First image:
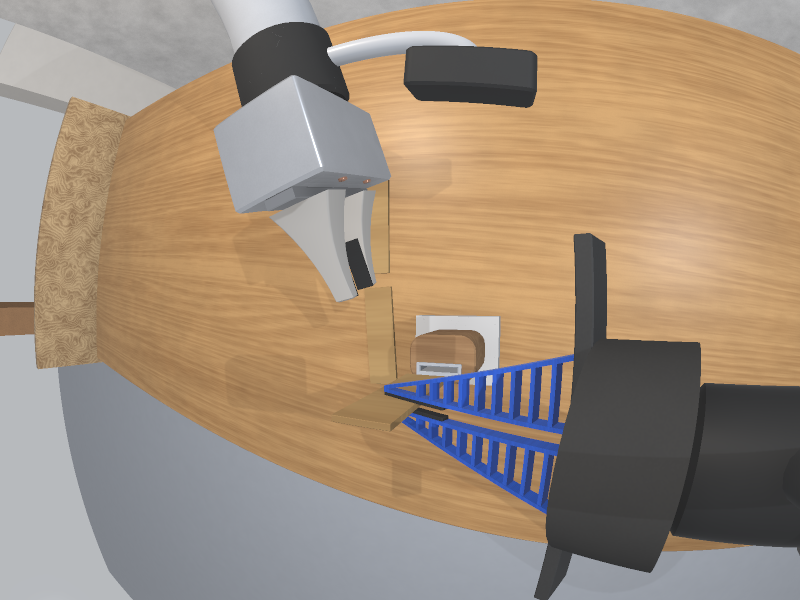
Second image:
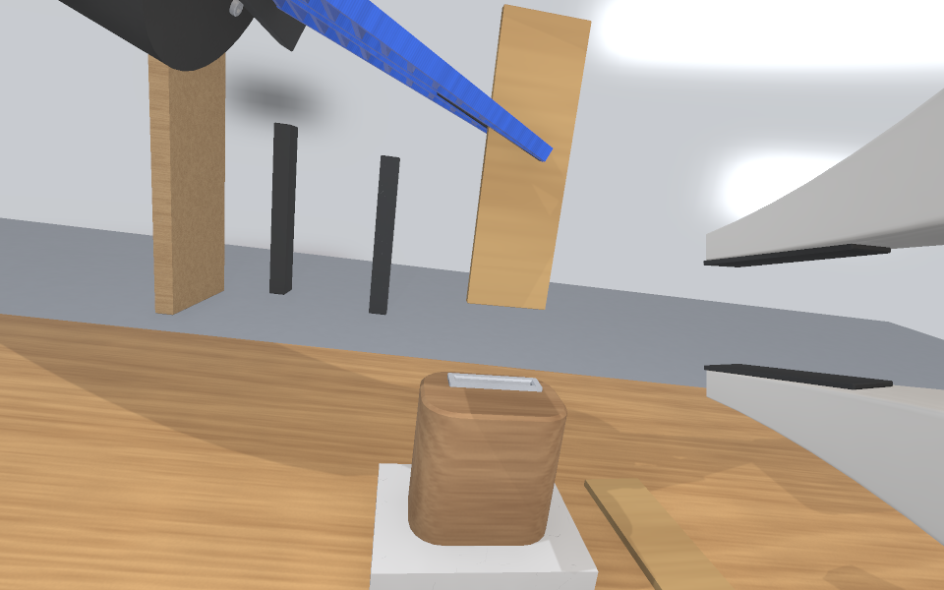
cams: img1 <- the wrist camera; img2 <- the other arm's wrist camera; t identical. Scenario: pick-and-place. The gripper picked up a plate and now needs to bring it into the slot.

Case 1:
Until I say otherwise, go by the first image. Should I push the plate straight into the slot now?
Yes. It's lined up and straight, so slide it straight in.
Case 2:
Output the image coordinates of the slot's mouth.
[438, 369]
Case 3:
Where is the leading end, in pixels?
[426, 377]
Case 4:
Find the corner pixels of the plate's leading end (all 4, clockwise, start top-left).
[406, 373], [447, 376], [447, 381], [406, 378]
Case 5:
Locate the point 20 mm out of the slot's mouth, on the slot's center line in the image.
[429, 375]
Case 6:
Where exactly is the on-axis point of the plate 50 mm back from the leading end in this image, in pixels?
[395, 398]
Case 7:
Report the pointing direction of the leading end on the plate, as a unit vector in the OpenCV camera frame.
[0.37, -0.01, 0.93]
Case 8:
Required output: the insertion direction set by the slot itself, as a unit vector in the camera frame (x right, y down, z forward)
[0.37, 0.00, 0.93]
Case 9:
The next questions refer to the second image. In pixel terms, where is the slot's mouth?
[494, 380]
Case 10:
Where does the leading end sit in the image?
[505, 305]
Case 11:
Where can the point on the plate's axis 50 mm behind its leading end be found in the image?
[528, 147]
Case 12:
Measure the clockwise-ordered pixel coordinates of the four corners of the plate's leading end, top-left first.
[466, 301], [542, 307], [544, 310], [467, 303]
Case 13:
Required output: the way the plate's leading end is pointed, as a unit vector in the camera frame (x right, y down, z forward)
[-0.12, 0.97, 0.23]
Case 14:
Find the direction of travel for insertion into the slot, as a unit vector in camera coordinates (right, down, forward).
[-0.12, 0.96, 0.23]
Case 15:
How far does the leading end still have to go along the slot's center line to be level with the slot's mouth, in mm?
26.6 mm
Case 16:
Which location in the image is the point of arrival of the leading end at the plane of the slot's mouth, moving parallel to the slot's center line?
[494, 380]
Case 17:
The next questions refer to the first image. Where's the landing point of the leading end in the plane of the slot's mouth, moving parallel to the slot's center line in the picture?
[438, 369]
